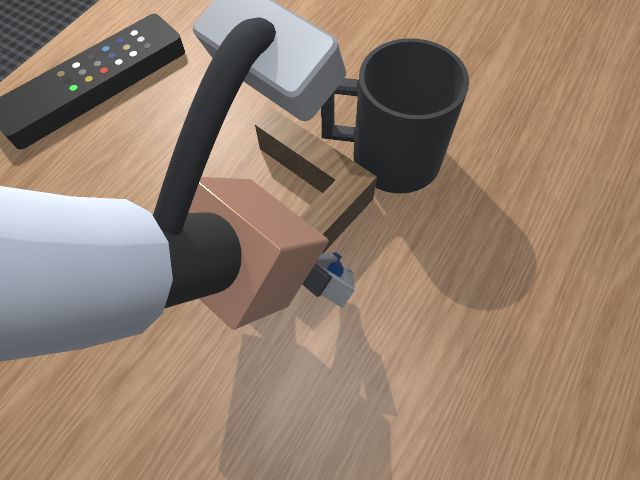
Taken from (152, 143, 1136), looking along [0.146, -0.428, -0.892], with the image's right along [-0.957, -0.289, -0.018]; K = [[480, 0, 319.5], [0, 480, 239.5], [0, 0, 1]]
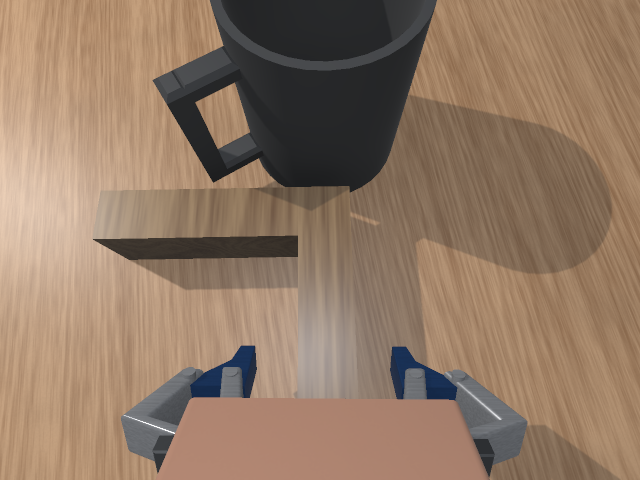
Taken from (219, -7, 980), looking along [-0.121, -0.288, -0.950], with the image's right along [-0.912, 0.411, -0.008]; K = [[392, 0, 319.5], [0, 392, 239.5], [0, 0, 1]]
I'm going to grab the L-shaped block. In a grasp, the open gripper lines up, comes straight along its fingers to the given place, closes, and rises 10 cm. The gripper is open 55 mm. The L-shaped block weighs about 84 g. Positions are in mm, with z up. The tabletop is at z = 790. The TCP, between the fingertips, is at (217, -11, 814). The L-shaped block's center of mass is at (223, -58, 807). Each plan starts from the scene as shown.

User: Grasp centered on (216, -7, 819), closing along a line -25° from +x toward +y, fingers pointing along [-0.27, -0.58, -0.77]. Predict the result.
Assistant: It's held firmly, and lifts cleanly.

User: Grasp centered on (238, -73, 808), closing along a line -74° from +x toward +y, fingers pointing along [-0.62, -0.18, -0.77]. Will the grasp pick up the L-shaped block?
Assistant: No.

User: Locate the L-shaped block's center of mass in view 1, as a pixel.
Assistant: (314, 189)

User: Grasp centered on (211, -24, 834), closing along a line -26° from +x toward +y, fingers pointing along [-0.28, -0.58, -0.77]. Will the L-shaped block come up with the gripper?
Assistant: No

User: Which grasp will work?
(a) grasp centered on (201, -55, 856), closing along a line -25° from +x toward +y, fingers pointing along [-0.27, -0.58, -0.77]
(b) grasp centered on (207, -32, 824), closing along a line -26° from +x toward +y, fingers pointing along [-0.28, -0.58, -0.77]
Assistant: (b)

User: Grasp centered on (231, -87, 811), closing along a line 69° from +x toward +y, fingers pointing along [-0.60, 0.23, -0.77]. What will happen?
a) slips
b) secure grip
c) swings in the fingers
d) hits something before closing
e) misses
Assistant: d
